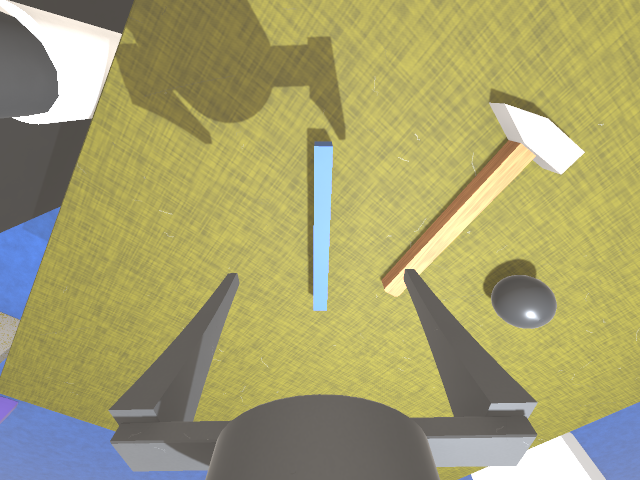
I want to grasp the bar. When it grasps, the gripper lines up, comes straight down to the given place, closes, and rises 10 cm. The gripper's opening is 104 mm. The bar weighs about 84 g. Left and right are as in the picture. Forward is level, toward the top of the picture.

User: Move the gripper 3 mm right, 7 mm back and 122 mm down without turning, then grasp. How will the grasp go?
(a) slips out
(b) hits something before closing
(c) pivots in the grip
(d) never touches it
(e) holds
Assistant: e

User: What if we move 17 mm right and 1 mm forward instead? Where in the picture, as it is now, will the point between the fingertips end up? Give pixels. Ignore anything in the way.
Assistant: [348, 274]

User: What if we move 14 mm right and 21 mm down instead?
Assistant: [341, 257]

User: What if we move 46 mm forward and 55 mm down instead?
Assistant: [320, 178]

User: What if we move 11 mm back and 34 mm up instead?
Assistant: [321, 329]
